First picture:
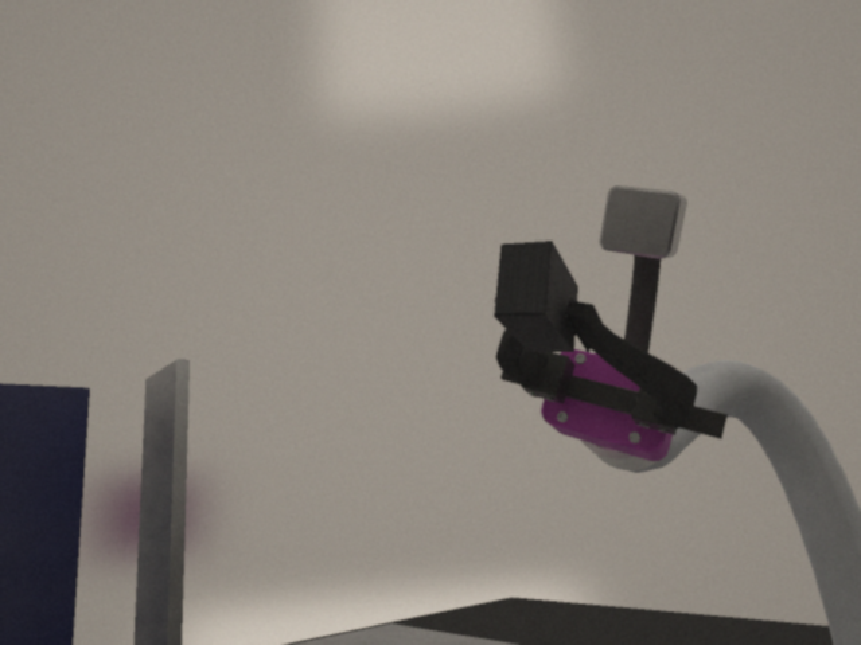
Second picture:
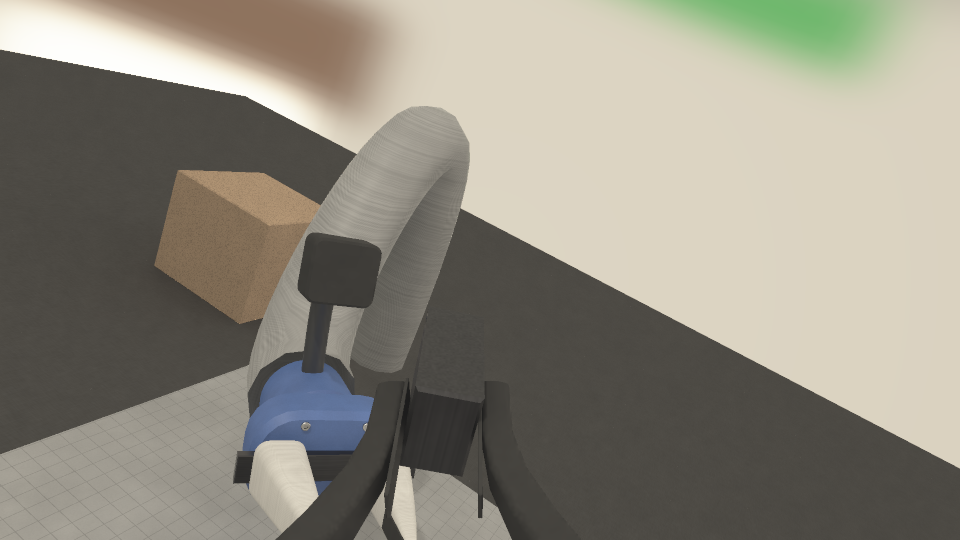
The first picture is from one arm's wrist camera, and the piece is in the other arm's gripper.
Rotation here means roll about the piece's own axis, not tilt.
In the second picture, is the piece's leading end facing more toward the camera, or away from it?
away

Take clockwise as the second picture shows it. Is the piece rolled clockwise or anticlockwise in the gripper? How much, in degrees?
clockwise, 13°
